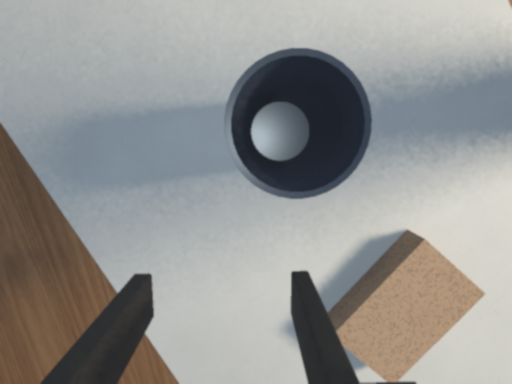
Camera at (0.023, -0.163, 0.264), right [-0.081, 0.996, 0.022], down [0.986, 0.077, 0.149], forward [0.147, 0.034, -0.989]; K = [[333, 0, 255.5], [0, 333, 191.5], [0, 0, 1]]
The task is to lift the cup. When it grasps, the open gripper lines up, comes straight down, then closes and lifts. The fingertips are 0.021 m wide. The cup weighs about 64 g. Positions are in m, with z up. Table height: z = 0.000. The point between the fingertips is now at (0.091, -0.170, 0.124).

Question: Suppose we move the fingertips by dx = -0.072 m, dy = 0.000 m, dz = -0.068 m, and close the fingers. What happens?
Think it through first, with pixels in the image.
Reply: Open fingertips: (189, 134) and (288, 133)
Their height above the table: 0.056 m
Way in: clear.
The fingers overlap it by 0.040 m from their tips.
Width at the pads: 0.010 m
Once gripped, the pads press on it about 10° from head-on.
Weight: about 64 g
Center of mass: (286, 129), 0.032 m horizontally from the middle of where it's gripped
The pads can hold that.
Answer: It's held firmly, and lifts cleanly.

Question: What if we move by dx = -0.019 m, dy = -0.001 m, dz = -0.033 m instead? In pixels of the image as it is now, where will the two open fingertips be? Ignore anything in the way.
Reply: (170, 232) and (283, 231)

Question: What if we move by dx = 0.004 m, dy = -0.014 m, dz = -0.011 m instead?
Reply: (131, 289) and (258, 286)
